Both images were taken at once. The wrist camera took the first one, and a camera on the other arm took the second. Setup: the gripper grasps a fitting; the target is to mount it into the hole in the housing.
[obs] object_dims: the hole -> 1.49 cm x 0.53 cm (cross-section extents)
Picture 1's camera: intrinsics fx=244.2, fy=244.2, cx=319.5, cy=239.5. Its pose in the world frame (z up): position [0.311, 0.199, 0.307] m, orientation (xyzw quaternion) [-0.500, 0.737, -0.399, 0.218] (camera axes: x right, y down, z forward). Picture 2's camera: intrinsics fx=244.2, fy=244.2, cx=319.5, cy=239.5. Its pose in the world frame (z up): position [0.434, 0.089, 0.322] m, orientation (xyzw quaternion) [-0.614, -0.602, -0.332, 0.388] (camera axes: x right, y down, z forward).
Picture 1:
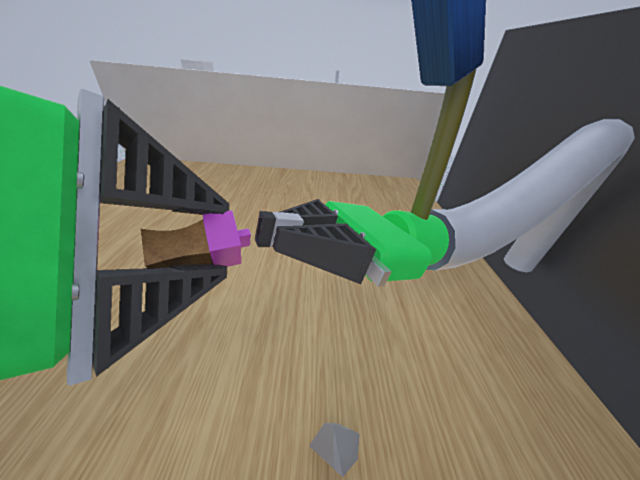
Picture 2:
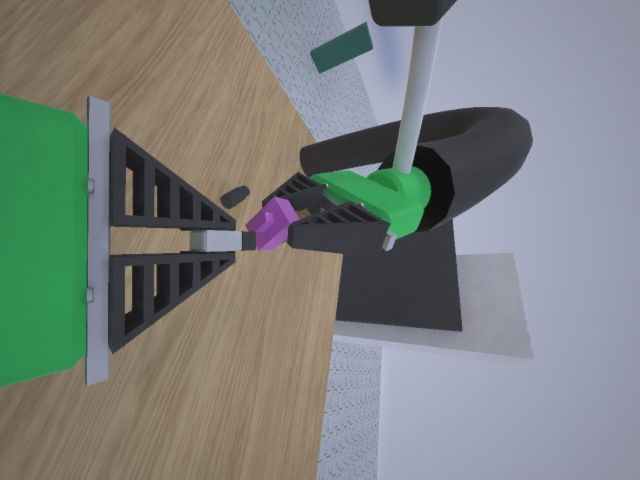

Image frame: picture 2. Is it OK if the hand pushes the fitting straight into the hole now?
No. Swing the fitting's tail end 15 deg to the near side, pivoting on its leading end. Turn it 35 deg counterclockwise, as seen from its tail end. Move the fitting 9.2 mm toward the bottom of the picture. Then push it straight in.
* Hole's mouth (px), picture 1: (258, 228)
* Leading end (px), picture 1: (249, 236)
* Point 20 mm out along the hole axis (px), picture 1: (219, 226)
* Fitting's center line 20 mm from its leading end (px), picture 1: (206, 244)
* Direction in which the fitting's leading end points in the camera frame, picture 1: [0.90, -0.20, 0.38]
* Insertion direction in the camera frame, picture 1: [0.86, 0.03, 0.51]
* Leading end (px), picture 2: (258, 223)
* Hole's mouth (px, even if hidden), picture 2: (246, 241)
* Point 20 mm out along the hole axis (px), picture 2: (278, 241)
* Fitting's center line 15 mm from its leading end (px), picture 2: (276, 225)
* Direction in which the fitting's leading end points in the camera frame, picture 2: [-0.47, -0.01, -0.88]
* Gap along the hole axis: 6.9 mm
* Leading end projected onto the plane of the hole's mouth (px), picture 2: (246, 222)
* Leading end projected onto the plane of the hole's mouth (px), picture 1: (262, 237)

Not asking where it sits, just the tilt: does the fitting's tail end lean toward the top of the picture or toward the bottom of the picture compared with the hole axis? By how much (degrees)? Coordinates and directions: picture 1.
14 deg down

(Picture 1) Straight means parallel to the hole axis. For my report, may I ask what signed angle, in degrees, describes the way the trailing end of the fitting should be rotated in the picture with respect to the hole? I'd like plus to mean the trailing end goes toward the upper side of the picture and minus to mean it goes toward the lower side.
+14°
